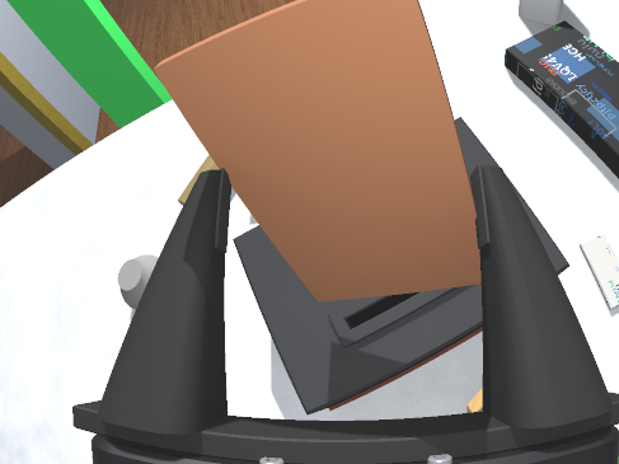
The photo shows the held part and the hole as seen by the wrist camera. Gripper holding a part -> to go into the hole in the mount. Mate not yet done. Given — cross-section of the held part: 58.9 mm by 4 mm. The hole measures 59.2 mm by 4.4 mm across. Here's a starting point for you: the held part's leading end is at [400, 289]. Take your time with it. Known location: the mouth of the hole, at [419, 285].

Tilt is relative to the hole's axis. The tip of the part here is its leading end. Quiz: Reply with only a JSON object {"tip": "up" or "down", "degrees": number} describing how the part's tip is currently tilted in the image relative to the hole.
{"tip": "down", "degrees": 23}
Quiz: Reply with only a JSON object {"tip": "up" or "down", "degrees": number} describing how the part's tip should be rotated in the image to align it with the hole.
{"tip": "up", "degrees": 23}
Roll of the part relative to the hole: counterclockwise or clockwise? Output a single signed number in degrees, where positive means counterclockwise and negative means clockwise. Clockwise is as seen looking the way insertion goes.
-28
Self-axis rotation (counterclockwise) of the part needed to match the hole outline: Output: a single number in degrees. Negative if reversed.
28
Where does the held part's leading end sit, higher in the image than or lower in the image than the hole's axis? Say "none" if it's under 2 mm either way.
Lower
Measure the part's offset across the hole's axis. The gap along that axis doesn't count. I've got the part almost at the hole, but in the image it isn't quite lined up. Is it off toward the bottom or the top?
bottom
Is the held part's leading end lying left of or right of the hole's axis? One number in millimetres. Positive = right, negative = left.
-6
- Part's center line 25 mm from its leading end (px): [376, 242]
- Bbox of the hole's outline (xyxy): [344, 240, 490, 329]
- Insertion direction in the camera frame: [0.18, 0.43, 0.88]
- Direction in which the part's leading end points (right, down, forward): [0.36, 0.72, 0.59]
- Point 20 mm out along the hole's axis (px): [417, 273]
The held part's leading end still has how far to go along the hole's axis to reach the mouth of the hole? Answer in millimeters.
Unclear when looking along the axis: probably 2 to 18 mm. A look from the side would settle it.
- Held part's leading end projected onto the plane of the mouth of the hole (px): [403, 297]
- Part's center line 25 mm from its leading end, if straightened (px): [393, 272]
